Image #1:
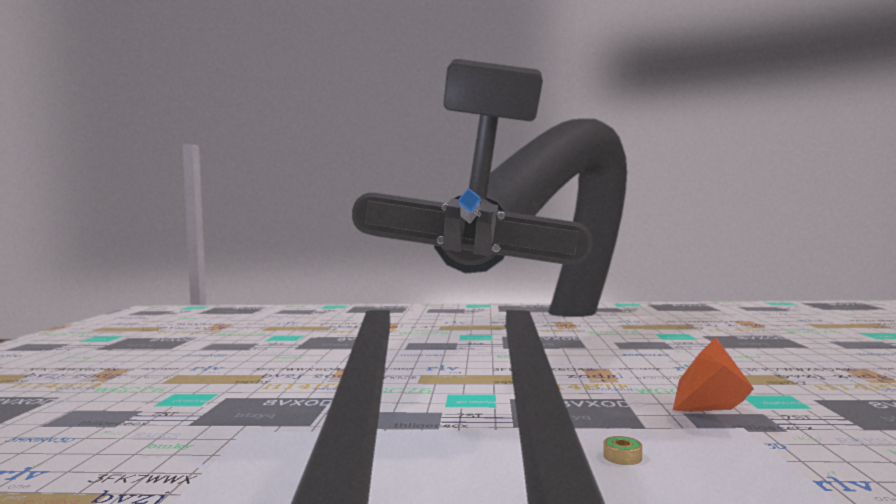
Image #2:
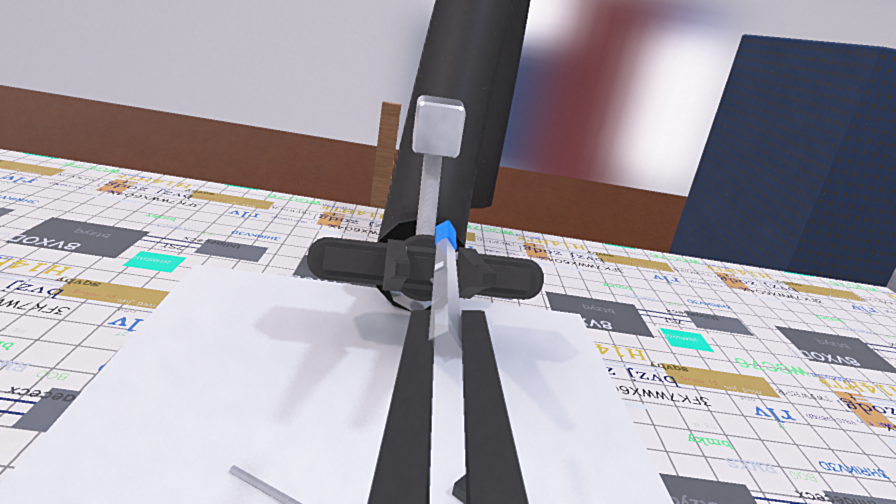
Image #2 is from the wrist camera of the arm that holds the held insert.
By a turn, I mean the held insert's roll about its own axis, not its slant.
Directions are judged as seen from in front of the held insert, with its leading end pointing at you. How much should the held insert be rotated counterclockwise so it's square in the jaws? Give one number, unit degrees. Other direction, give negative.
+30
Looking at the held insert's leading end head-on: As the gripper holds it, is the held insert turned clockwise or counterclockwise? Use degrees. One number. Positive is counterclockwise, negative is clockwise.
-30
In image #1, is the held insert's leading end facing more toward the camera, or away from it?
Toward
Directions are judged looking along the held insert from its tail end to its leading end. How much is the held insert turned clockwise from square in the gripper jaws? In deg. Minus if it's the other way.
-30
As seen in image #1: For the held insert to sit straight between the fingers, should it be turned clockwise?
No
